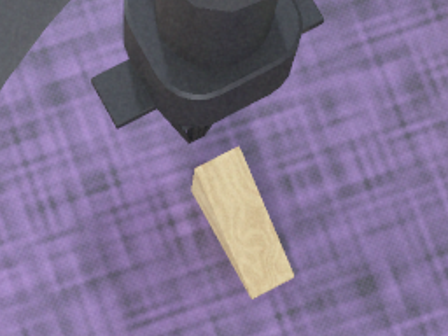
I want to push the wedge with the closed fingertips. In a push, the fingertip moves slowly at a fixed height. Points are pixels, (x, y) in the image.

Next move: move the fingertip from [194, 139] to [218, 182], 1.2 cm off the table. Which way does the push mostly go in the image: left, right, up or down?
down

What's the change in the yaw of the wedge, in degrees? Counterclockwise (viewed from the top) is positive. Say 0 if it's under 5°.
0
